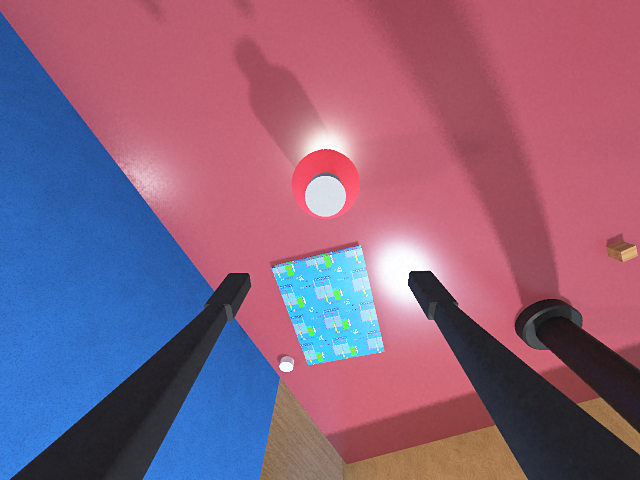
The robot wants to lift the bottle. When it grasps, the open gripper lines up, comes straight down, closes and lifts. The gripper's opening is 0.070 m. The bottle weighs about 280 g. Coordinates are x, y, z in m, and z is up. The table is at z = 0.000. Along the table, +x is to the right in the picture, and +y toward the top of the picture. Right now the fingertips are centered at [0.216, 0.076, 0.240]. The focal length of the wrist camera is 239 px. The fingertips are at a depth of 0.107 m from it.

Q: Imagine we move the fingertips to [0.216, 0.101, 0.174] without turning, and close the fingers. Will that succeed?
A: No.

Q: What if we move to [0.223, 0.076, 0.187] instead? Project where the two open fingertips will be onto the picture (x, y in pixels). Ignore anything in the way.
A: [286, 238] and [393, 236]

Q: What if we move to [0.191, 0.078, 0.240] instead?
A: [196, 276] and [352, 274]

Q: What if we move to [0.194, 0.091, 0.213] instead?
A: [223, 229] and [353, 227]

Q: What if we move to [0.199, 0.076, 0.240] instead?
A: [214, 279] and [370, 277]
